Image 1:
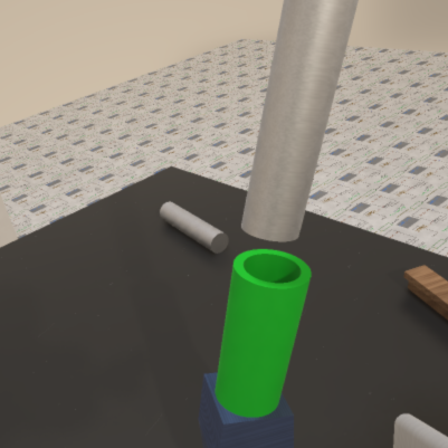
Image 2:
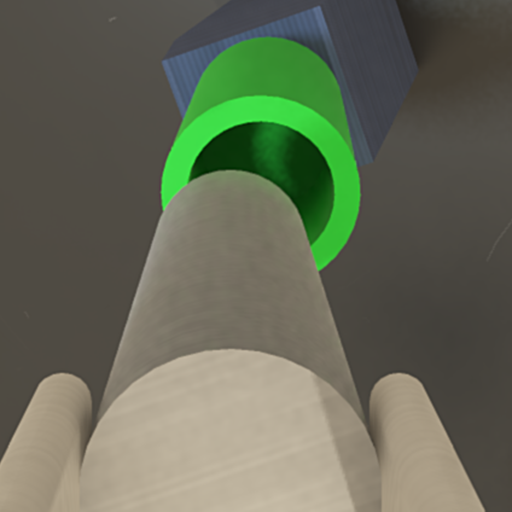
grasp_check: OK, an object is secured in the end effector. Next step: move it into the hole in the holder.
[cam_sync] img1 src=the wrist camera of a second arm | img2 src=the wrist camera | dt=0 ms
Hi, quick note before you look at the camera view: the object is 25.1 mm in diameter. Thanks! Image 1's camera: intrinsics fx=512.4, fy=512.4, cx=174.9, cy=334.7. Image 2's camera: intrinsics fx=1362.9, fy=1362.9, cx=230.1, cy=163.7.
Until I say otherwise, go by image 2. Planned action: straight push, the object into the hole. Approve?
Not yet. Swing the object's rear end 2.4° left and 5.8° toward the bottom of the picture, pivoting on its tip. Shift the object 4.5 mm right and 3.8 mm toward the top of the picture. Then guide it straight in.
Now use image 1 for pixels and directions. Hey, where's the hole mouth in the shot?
[272, 267]
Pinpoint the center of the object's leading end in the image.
[269, 230]
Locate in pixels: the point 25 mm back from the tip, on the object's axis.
[282, 172]
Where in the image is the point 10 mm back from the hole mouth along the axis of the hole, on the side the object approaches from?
[275, 248]
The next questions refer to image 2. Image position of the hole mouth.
[260, 193]
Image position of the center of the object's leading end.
[230, 244]
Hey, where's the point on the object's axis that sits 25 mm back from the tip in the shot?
[230, 275]
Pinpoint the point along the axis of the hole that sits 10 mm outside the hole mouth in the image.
[259, 207]
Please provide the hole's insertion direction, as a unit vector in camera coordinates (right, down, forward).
[0.04, -0.22, 0.97]
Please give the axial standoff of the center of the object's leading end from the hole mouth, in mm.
20.1
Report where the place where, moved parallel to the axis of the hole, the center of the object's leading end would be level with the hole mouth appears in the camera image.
[235, 213]
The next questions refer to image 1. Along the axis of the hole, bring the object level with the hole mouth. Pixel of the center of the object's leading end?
[262, 270]
